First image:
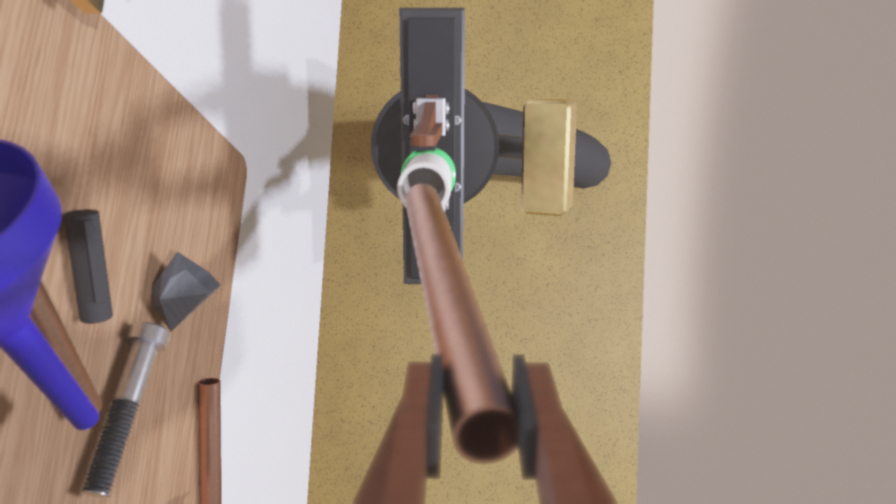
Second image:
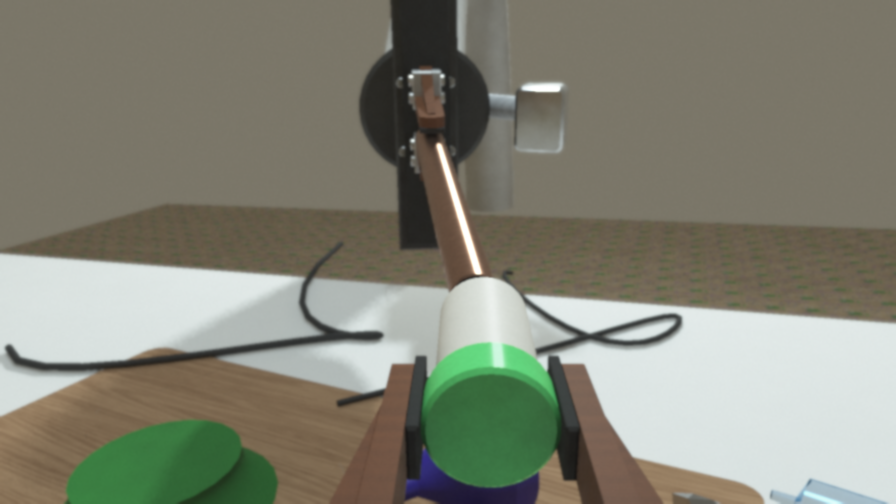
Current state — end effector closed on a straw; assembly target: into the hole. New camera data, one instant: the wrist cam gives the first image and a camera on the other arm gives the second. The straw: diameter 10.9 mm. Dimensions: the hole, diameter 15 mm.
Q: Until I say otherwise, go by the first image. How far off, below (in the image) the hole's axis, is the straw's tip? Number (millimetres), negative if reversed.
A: 1.7

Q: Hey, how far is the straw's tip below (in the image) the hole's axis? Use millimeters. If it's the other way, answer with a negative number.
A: 1.7

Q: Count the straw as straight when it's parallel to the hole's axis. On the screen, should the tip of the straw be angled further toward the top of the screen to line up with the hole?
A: No

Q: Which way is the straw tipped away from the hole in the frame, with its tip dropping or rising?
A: rising

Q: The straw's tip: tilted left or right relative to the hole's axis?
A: Left
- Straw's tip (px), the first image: [422, 200]
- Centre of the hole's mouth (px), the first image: [423, 189]
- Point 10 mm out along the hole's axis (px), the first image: [422, 194]
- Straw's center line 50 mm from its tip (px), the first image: [439, 260]
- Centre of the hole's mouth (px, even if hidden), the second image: [483, 317]
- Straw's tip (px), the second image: [474, 294]
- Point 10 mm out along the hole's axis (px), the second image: [482, 298]
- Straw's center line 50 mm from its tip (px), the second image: [449, 208]
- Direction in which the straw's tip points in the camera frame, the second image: [0.11, 0.45, -0.89]
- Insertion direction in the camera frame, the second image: [-0.02, 0.33, -0.94]
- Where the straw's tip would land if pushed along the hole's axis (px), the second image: [475, 316]
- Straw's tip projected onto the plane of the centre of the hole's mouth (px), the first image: [424, 194]

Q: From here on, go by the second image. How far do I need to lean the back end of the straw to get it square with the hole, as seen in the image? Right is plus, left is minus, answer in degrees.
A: 7.3°

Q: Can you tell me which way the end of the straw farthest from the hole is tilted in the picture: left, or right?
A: Left

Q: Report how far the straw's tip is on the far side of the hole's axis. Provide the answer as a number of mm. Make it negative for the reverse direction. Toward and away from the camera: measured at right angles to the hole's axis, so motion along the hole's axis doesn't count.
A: -0.2
